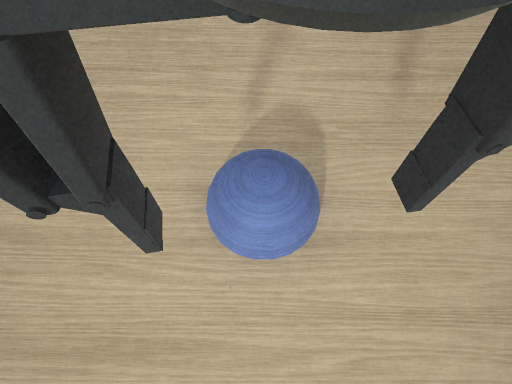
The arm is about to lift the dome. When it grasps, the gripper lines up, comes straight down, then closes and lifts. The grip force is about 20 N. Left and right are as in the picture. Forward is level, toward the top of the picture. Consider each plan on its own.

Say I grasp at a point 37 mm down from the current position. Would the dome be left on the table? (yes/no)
yes

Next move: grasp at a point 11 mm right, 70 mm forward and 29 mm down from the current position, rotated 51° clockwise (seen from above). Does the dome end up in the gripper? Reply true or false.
false

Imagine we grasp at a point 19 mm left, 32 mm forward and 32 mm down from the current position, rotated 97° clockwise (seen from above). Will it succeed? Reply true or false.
false

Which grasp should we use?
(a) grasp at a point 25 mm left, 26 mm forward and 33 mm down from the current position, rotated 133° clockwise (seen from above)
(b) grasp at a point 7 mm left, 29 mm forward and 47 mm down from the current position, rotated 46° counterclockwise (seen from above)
(b)
